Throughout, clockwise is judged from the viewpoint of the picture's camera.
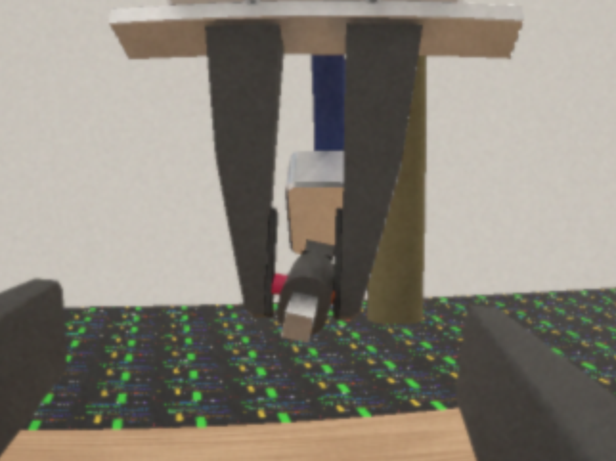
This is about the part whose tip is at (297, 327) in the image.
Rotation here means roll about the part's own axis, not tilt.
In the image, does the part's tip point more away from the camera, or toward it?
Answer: Toward

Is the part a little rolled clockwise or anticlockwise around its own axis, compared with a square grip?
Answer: Clockwise
